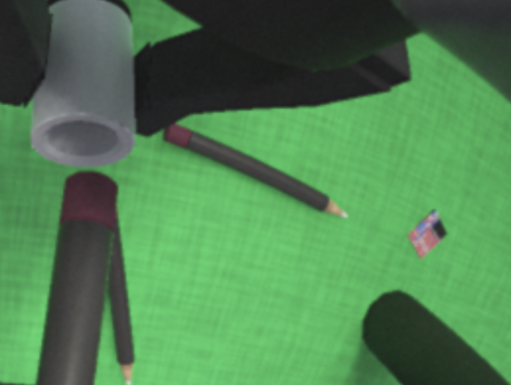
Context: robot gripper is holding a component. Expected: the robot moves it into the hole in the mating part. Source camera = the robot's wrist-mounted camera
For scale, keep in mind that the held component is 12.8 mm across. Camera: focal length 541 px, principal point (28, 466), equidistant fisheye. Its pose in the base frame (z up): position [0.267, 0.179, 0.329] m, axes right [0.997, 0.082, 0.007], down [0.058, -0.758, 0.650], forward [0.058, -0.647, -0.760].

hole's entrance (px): (82, 143)
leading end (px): (91, 181)
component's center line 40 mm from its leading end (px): (70, 341)
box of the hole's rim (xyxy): [46, 123, 118, 160]
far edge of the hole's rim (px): (82, 160)
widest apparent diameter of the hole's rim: 72 px
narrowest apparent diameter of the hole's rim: 36 px
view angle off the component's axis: 61 deg
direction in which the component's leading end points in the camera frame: [0.14, -0.99, -0.03]

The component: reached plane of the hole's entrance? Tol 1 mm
no
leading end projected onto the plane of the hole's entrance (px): (93, 143)

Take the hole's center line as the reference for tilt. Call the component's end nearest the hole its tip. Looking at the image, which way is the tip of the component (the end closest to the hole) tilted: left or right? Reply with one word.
right

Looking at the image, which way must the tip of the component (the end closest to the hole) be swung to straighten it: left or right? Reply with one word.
left

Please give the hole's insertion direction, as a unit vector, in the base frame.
[0.00, 0.78, -0.62]

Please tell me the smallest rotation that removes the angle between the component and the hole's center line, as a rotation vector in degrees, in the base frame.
[0, 3, 4]
